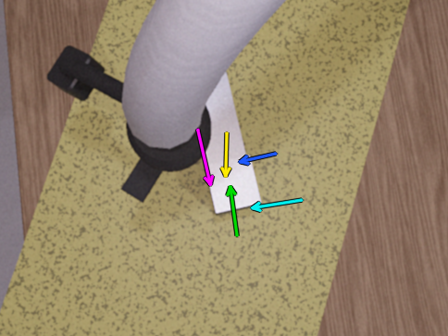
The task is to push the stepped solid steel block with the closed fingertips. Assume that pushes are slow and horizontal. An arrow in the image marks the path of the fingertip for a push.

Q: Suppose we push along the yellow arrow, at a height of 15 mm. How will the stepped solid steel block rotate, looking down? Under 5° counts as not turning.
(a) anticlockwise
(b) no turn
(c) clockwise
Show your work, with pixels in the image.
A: The push goes from [226, 133] to [225, 175].
In the image, it goes mostly down.
The center of mass is at [226, 163].
The push's line passes through the center of mass.
Pushing down, through the center of mass, slides it with almost no turn.
Answer: b
